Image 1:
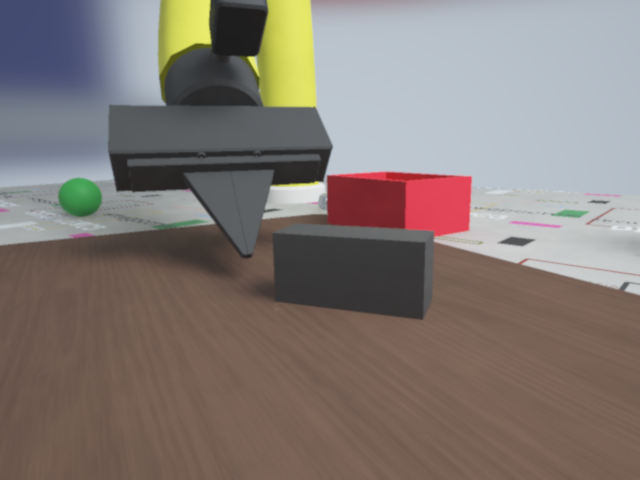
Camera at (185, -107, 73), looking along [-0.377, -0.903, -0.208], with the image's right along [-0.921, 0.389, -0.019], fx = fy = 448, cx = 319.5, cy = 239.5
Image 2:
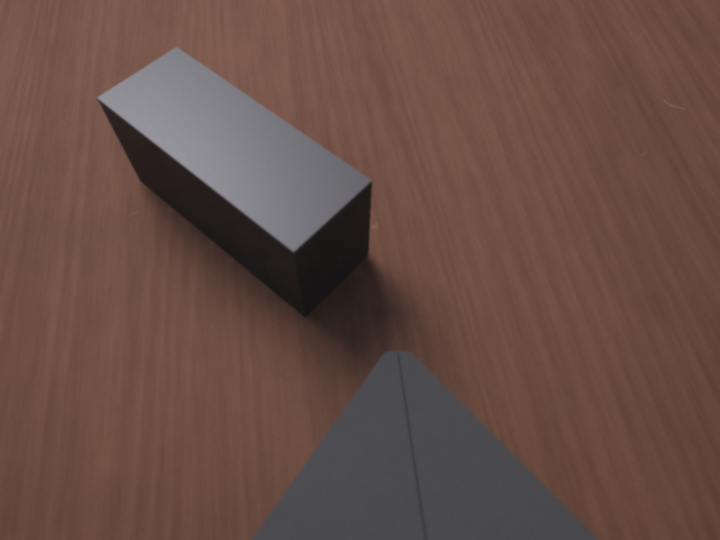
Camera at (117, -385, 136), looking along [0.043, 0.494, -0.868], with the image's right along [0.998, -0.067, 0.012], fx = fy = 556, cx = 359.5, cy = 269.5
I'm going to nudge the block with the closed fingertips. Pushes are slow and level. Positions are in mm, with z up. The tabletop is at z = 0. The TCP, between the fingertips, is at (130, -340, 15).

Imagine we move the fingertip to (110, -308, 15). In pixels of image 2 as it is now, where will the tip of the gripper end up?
(305, 243)

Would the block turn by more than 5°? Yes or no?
No

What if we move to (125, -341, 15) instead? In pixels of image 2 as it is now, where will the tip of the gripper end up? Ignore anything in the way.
(375, 364)

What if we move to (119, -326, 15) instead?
(344, 304)

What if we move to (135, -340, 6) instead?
(414, 370)

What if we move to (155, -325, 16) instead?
(494, 290)

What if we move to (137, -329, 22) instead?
(426, 297)
